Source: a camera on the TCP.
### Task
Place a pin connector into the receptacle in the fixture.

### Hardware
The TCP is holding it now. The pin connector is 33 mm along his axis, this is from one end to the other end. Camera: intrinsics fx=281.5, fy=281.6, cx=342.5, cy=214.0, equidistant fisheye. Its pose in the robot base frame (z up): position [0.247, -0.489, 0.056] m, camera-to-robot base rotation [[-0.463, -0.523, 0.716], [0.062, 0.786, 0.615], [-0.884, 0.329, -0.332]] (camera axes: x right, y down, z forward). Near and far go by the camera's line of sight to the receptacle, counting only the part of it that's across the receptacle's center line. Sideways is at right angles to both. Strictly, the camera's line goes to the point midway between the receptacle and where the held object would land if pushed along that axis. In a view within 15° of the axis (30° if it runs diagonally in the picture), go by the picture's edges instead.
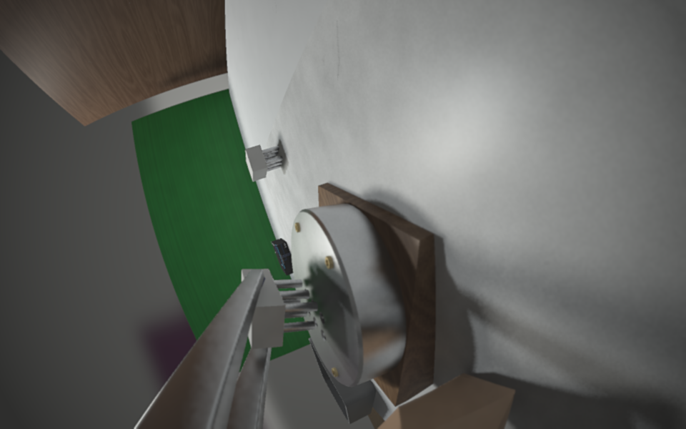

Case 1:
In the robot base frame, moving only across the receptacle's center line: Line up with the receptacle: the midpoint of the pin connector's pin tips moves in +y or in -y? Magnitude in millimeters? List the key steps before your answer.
Move down in the image ≈ 7.0 mm, along [-0.81, 0.56, 0.15]
Move away from the camera ≈ 1.5 mm, along [0.58, 0.81, 0.12]
y: 7.0 × 0.56 + 1.5 × 0.81 = 5.1 mm
=> 5.1 mm +y
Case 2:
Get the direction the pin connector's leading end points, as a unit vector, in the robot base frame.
[-0.11, 0.37, -0.92]
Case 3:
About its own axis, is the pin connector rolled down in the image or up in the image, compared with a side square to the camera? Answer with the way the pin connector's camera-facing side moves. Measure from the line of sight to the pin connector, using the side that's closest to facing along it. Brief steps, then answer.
Across its leading end, its midline runs from (305,314) to (308,291)
Square to the camera, that would run from (308,317) to (305,289)
So it's rolled about 34° down in the image
=> Down
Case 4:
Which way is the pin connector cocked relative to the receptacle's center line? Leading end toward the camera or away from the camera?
Away
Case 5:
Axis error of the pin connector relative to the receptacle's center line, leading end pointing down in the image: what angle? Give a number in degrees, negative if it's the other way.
9
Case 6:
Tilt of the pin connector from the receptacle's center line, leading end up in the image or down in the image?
Down
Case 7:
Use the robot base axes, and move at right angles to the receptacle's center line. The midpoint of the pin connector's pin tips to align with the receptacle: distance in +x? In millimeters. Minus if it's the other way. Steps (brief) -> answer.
Move down in the image ≈ 7.0 mm, along [-0.81, 0.56, 0.15]
Move away from the camera ≈ 1.5 mm, along [0.58, 0.81, 0.12]
x: 7.0 × -0.81 + 1.5 × 0.58 = -4.8 mm
=> -4.8
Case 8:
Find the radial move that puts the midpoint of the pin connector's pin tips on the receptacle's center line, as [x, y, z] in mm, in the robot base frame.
[-4.8, 5.2, 1.2]
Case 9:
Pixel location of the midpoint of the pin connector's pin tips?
(307,303)
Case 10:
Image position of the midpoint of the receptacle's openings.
(314,314)
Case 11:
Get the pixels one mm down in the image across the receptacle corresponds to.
1.8
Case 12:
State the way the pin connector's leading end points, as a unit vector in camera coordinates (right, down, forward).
[0.89, 0.04, 0.46]
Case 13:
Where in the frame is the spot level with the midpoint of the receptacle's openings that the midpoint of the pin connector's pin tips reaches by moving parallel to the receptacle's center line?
(311,302)
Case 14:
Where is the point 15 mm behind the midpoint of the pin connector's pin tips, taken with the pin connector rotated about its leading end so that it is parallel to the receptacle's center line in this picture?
(280,309)
